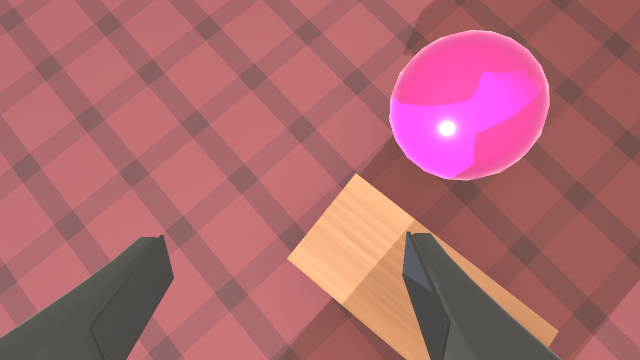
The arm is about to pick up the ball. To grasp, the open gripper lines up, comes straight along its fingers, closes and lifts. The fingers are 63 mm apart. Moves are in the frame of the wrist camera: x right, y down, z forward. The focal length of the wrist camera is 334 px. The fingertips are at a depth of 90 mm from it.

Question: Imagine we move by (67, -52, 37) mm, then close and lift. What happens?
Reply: It's held firmly, and lifts cleanly.

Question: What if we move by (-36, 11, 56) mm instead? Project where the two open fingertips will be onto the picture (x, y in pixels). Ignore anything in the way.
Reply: (143, 253) and (288, 251)

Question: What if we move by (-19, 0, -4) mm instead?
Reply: (87, 260) and (333, 257)

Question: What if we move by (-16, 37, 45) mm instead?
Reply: (179, 322) and (335, 320)

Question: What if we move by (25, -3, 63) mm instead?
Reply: (286, 219) and (423, 217)

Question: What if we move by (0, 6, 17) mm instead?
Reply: (193, 262) and (390, 259)

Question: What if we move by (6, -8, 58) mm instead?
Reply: (242, 209) and (385, 207)

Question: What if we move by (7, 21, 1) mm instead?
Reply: (196, 332) and (429, 329)
